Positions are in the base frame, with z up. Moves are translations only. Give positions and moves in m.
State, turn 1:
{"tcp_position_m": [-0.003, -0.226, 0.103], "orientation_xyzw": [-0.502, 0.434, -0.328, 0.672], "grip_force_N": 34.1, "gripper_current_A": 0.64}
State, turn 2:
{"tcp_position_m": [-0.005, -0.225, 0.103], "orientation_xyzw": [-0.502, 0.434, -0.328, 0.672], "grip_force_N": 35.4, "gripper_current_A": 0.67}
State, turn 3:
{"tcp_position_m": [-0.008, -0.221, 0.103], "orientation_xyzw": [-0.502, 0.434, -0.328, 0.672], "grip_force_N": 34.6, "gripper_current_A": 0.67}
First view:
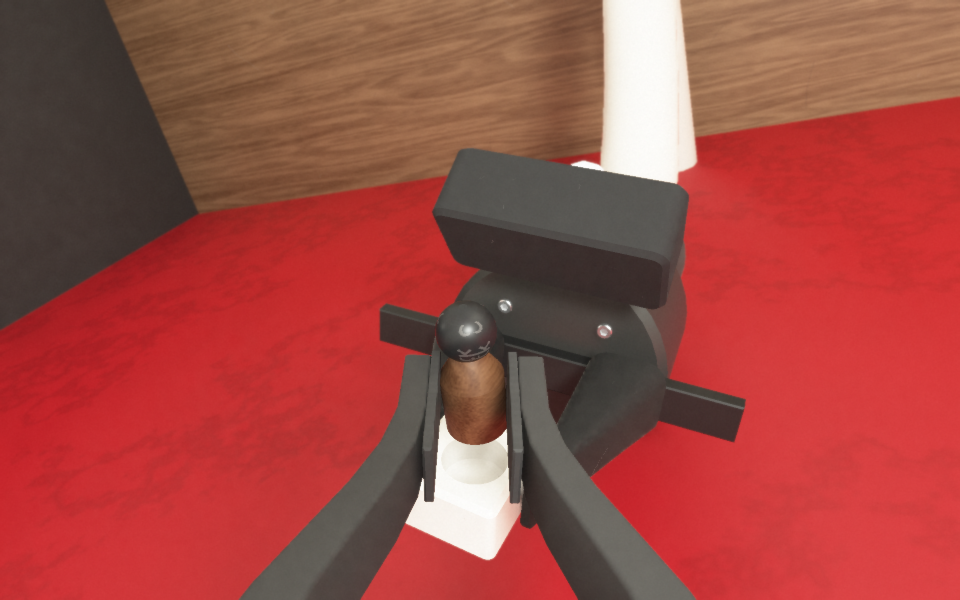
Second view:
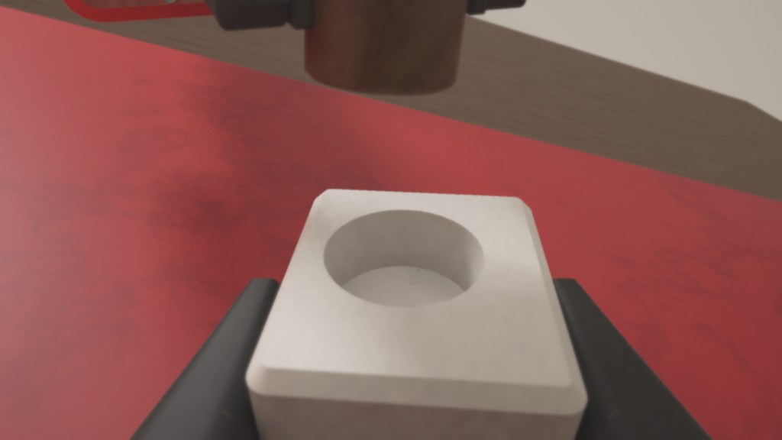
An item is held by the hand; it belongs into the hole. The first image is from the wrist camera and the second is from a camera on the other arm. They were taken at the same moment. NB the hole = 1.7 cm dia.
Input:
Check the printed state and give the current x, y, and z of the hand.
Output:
[-0.008, -0.221, 0.103]
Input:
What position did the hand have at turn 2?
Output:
[-0.005, -0.225, 0.103]
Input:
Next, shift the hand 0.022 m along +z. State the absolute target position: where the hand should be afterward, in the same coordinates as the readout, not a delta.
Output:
[-0.008, -0.221, 0.125]
